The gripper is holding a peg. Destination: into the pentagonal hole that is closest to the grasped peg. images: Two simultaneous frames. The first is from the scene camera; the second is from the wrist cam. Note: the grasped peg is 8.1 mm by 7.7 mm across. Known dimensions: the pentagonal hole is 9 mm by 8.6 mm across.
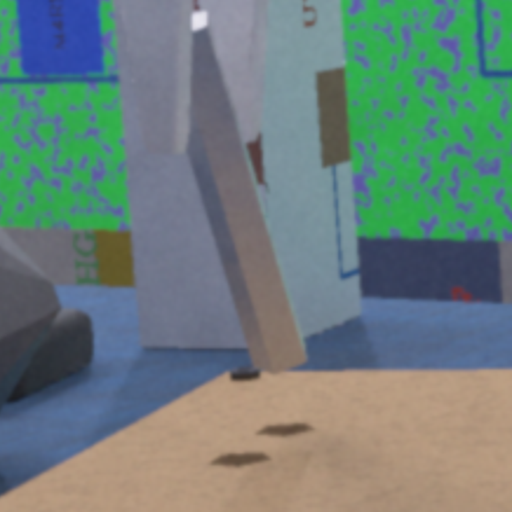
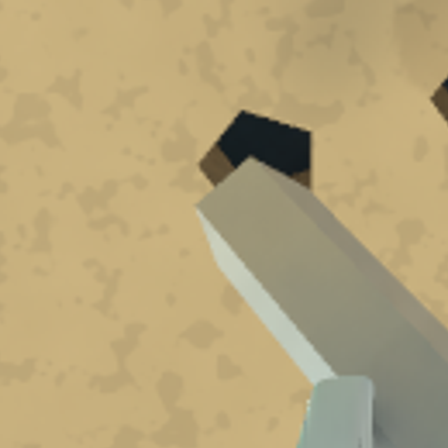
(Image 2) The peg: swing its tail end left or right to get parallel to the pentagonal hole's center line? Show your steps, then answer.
Tip at (251, 214)
30 mm back along its center line: (398, 377)
If it were straight, that would be at (199, 422)
The difference has a component of 182.4 px right
At about 17.23 px/mm, that's 182.4 / 17.23 = 10.6 mm
Its tail end leans asin(10.6 / 30) = 21° that way, so its tip points left
=> Left
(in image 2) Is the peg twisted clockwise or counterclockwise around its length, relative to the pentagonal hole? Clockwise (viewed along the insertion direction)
Clockwise
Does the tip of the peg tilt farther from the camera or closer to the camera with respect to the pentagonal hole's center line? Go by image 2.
Farther
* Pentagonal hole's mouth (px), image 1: (285, 429)
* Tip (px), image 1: (282, 359)
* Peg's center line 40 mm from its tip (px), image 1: (208, 114)
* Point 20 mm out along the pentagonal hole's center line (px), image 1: (275, 294)
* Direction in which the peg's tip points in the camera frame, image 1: [0.19, 0.86, 0.47]
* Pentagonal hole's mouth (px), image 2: (260, 165)
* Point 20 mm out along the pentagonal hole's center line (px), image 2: (231, 280)
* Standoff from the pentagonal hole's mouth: 10.6 mm
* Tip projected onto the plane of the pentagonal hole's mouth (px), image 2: (266, 157)
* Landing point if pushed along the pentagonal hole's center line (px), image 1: (287, 430)
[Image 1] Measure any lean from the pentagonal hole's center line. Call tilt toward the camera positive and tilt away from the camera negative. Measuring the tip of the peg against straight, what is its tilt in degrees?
-19°
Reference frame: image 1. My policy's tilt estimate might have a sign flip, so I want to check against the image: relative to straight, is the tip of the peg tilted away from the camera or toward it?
The tip is tilted away from the camera.
